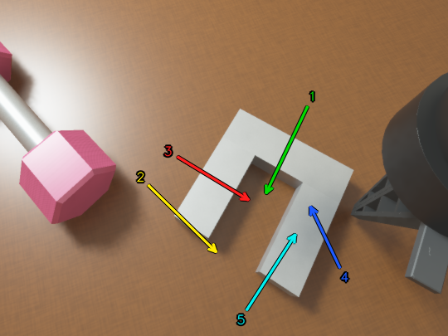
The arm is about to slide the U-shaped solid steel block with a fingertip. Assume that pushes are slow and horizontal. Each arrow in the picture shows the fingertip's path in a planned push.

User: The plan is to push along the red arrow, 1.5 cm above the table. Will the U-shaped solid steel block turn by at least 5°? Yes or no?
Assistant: Yes
